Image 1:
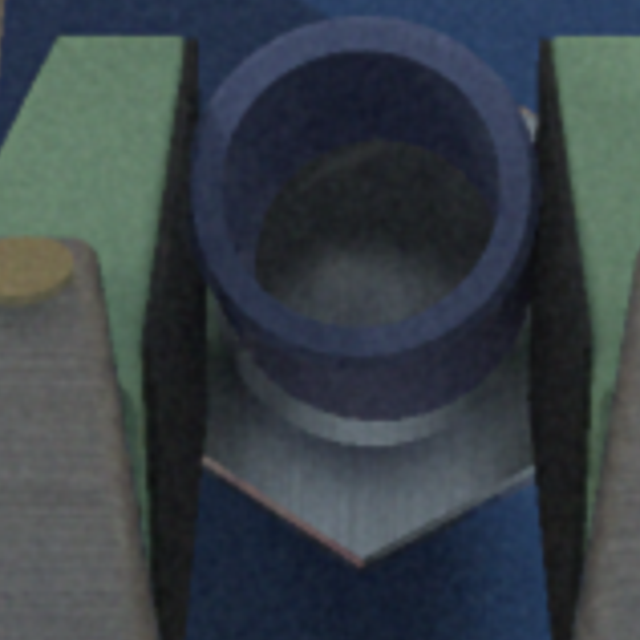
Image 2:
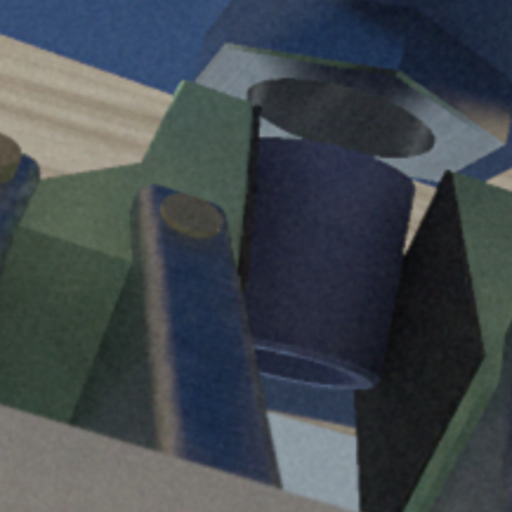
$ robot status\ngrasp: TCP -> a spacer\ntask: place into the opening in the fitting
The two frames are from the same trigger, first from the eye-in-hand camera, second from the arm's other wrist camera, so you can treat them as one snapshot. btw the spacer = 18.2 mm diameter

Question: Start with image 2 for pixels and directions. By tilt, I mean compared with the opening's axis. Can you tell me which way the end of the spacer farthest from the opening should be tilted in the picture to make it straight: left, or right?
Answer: Left
